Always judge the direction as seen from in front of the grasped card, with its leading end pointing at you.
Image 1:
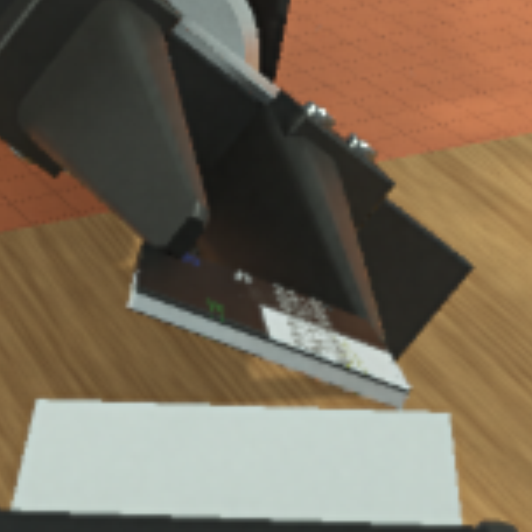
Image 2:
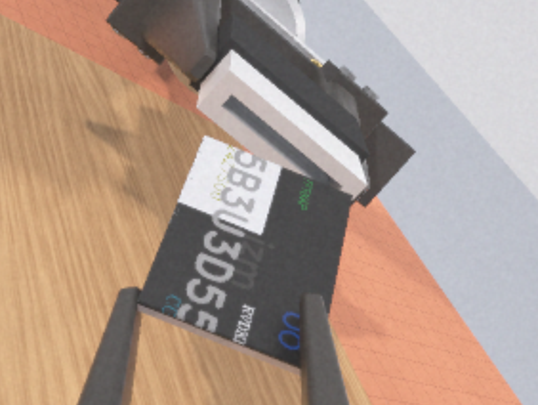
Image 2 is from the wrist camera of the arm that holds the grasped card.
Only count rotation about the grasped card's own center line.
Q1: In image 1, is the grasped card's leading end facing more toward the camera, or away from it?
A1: Toward

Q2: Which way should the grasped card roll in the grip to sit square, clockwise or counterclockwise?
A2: Clockwise
